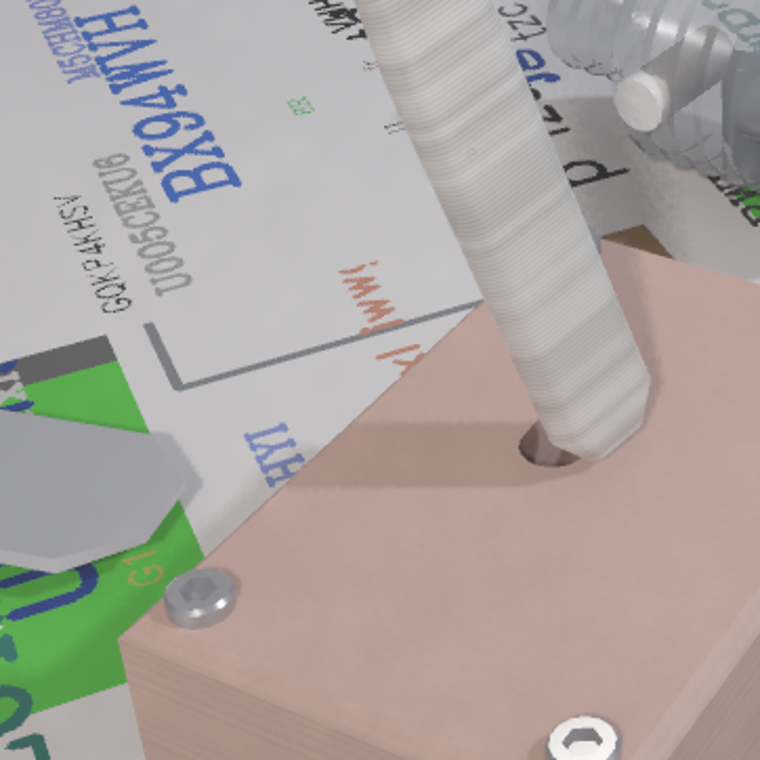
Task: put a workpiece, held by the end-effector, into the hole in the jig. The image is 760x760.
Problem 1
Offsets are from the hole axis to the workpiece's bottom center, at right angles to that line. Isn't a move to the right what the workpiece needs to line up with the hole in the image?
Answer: No

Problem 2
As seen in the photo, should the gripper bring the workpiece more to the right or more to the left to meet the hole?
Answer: It should bring it more to the left.

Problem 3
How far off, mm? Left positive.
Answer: -4 mm

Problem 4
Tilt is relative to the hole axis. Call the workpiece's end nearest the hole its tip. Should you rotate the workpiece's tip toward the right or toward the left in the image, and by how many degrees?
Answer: Toward the left, 16°

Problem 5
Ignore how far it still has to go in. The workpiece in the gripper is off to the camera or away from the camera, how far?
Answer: To the camera, 5 mm.

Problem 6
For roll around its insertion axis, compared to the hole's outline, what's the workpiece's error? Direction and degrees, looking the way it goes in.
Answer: Clockwise 19°
